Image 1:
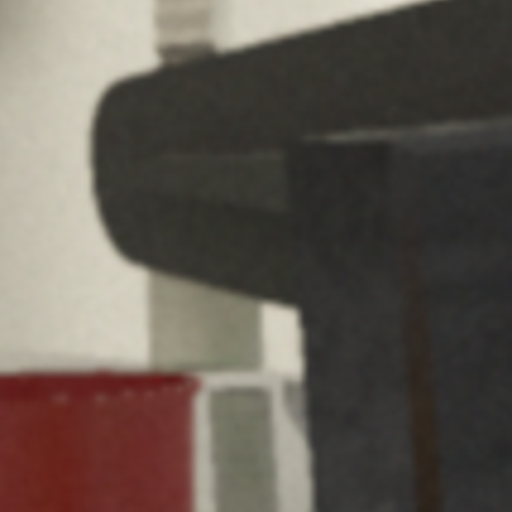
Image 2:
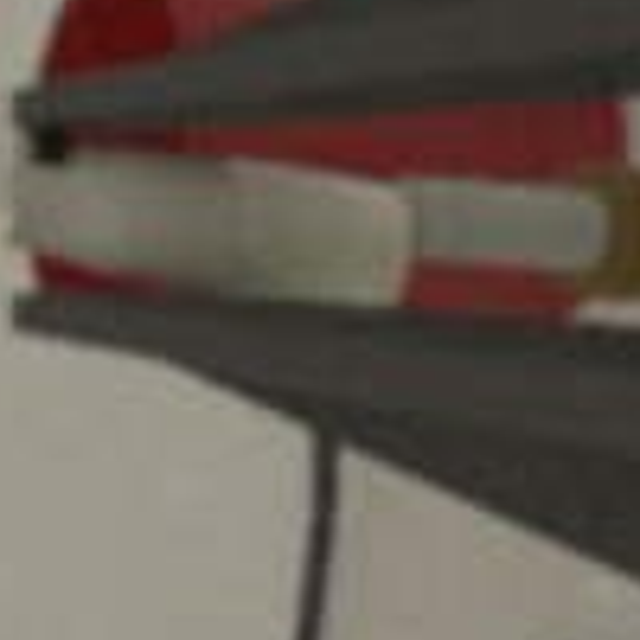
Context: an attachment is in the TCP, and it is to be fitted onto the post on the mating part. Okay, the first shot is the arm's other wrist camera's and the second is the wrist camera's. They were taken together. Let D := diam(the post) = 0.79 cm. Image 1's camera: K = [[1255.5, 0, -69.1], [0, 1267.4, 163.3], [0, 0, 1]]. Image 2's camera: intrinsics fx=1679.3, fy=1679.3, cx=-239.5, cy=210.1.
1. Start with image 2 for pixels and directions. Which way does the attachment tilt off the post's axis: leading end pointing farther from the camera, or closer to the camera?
closer
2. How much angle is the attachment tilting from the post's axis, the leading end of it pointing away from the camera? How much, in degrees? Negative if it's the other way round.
-8.8
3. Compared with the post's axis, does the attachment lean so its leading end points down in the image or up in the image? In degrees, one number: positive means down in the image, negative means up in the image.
+6.5
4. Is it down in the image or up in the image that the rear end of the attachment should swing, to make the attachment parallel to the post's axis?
down
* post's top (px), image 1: [239, 390]
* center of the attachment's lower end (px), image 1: [206, 367]
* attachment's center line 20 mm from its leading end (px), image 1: [201, 210]
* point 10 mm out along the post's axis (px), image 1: [234, 310]
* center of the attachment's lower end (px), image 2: [376, 259]
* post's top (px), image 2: [407, 217]
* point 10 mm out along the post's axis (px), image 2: [316, 210]
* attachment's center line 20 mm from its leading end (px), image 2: [181, 222]
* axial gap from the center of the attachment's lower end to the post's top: 3.1 mm
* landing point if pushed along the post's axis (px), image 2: [404, 261]
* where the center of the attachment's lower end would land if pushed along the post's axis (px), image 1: [207, 393]
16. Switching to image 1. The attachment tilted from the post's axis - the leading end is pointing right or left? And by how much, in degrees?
1.7° left
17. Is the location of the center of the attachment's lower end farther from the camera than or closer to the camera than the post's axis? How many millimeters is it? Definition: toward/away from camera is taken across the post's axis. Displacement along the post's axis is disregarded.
2.2 mm closer
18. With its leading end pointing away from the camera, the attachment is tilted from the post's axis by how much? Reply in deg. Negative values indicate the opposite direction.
-10.8
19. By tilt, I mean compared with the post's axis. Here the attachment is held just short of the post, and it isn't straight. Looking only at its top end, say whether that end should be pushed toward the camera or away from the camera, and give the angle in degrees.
Toward the camera, 10.8°
